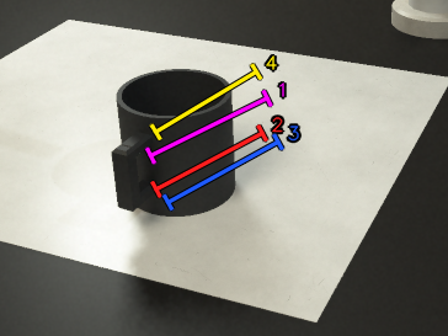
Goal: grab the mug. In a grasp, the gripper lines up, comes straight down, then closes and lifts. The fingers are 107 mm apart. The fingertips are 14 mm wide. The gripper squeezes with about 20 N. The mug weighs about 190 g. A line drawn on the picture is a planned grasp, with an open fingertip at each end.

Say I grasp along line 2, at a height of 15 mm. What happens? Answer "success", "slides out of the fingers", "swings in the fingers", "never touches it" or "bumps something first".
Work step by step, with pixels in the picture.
Open fingertips: (156, 189) and (262, 133)
Way in: a finger hits the mug at (143, 115).
Answer: bumps something first
